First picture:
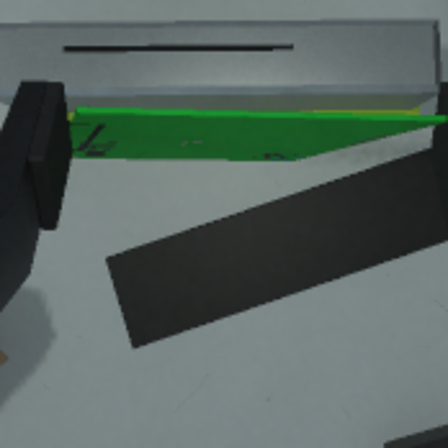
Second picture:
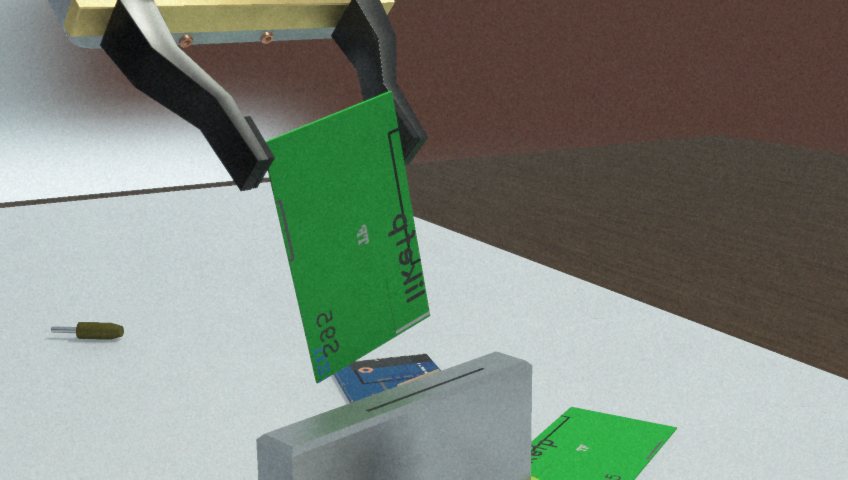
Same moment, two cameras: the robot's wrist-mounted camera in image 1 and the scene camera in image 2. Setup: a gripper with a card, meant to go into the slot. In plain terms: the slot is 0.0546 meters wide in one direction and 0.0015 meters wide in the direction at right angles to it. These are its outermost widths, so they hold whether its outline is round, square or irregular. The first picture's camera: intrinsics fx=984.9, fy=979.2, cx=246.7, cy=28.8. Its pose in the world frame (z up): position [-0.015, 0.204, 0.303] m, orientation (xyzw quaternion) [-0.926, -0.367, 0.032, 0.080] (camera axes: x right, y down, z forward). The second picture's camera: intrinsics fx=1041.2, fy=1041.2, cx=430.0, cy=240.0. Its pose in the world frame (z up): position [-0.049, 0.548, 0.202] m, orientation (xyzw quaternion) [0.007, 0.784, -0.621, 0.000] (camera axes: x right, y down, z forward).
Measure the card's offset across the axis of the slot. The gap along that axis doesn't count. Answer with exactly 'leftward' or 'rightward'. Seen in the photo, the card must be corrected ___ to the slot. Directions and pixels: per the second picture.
rightward

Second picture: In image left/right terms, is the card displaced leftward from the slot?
Yes

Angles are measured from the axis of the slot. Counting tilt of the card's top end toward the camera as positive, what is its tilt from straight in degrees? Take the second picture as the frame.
10.1°

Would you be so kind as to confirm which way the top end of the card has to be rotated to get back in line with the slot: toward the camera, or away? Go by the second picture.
Away

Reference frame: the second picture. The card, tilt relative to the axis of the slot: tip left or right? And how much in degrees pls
8.4° right

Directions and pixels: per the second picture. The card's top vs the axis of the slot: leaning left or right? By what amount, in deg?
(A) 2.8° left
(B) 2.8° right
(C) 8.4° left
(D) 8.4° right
C

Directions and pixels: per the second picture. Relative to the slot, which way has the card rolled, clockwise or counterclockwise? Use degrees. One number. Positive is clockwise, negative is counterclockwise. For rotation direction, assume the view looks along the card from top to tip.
0.5

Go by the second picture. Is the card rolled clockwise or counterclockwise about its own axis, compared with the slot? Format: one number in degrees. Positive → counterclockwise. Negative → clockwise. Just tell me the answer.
-0.5

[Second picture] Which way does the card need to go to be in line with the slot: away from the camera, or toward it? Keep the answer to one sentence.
It needs to go toward the camera.

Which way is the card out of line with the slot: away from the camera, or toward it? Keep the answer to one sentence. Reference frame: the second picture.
It is out of line away from the camera.
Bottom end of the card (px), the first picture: (176, 158)
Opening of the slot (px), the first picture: (178, 48)
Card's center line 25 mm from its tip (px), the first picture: (195, 149)
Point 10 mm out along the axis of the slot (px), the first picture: (175, 41)
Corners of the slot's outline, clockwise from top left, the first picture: (66, 46), (289, 44), (290, 50), (66, 52)
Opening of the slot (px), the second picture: (428, 388)
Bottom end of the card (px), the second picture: (375, 348)
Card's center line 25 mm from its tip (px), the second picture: (363, 285)
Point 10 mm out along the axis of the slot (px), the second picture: (428, 360)
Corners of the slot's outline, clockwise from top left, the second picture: (367, 409), (480, 368), (483, 369), (370, 411)
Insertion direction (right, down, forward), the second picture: [0.01, 0.97, 0.23]
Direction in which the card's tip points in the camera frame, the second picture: [0.15, 0.91, 0.40]
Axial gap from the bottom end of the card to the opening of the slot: 8.0 mm
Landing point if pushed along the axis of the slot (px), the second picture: (376, 369)
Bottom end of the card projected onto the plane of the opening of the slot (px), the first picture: (178, 159)

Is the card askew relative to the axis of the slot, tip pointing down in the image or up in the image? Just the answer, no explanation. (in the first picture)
Down

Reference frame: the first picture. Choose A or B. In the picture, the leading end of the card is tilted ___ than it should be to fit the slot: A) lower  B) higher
A
